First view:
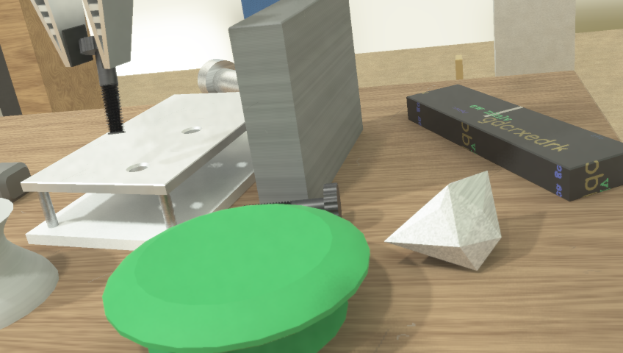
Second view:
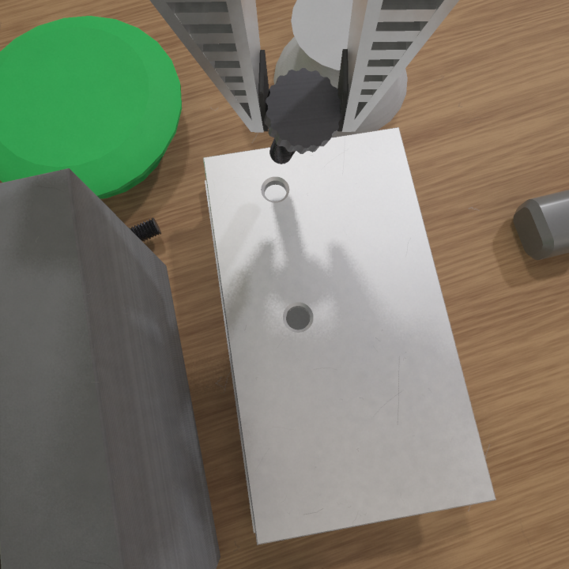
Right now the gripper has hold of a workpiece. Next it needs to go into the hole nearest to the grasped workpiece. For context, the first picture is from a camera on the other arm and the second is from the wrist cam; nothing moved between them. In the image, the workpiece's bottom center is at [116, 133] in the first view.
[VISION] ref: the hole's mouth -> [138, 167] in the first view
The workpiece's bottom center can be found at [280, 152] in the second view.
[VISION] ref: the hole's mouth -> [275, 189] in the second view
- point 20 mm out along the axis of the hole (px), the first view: [127, 125]
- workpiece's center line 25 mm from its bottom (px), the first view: [107, 76]
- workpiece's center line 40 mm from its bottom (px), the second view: [303, 109]
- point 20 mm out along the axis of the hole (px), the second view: [273, 162]
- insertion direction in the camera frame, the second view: [0.00, 0.23, 0.97]
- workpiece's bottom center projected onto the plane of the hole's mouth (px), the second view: [281, 177]
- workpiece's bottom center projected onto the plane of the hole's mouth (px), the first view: [126, 171]

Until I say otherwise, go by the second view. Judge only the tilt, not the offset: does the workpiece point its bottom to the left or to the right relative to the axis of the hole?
left

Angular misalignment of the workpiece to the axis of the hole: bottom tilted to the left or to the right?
left

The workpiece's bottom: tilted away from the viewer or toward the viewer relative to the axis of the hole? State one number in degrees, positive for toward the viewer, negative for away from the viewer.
-16

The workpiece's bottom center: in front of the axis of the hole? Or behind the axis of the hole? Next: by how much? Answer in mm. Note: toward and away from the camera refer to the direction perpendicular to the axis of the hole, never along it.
behind, 4.8 mm

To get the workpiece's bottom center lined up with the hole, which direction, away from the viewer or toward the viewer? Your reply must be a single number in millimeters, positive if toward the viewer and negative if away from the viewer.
4.8

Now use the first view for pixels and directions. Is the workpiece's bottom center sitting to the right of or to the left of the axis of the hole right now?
left

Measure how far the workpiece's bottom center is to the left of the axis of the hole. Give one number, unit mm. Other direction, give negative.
5.1

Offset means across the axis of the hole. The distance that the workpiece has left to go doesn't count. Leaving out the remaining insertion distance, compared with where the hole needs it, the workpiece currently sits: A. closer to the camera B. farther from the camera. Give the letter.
A

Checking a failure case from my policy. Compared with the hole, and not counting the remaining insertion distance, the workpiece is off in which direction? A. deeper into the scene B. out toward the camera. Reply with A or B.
B
